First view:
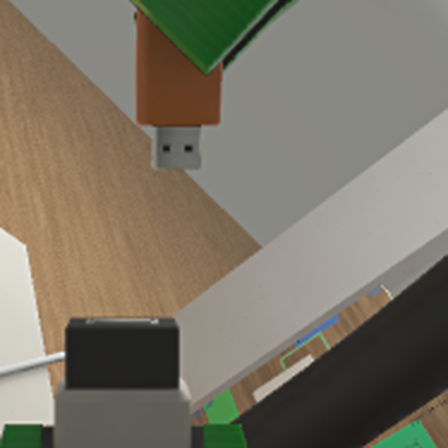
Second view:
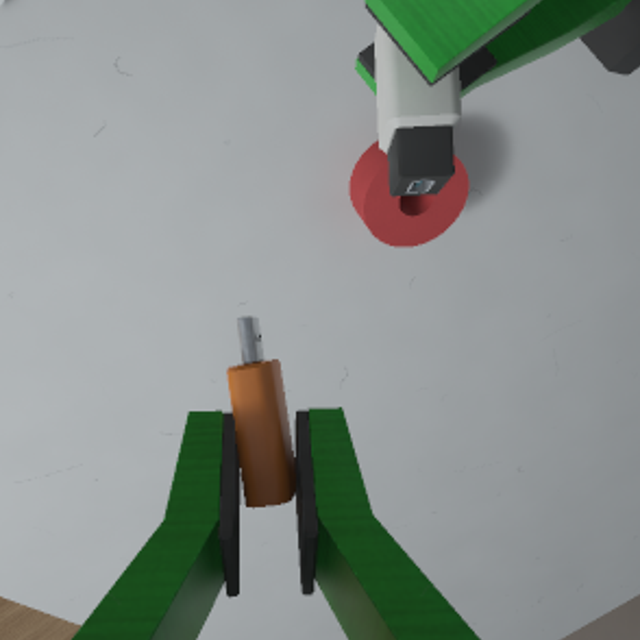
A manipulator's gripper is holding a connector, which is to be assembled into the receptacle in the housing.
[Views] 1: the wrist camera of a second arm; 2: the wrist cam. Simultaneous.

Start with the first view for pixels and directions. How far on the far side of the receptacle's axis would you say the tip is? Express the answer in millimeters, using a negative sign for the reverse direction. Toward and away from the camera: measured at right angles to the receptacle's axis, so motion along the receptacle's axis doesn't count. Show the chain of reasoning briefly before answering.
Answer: The first view: tip at (176, 168), receptacle at (122, 321)
The second view: tip at (247, 317), receptacle at (420, 186)
Let g be the gap along the axis, d the offset away from the first view's camera, and s the offset to the right in the first view
s ≈ 7.8 mm
In the first view it looks 25.7 mm out along the axis: 0.99 g + 0.16 d - 0.01 s = 25.7
In the second view it looks -26.8 mm across the axis (right is positive): -0.98 d + 0.2 s = -26.8
Solving: g = 21.4 mm, d = 28.9 mm
=> 28.9
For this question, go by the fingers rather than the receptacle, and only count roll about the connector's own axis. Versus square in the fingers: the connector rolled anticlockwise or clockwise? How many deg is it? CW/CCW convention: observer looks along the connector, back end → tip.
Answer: anticlockwise, 8°
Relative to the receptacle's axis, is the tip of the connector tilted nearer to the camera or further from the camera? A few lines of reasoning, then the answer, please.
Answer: If it were straight, the connector would be seen about 93° from end-on
It's seen about 86° from end-on
Its back end leans 93 - 86 = 7° nearer to the camera, so its tip points further from the camera
=> further
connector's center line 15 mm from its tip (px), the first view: (178, 74)
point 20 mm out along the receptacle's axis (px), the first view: (122, 166)
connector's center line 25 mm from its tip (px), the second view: (271, 482)
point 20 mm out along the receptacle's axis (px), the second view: (426, 306)
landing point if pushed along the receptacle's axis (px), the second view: (244, 182)
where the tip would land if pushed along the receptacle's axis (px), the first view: (174, 294)
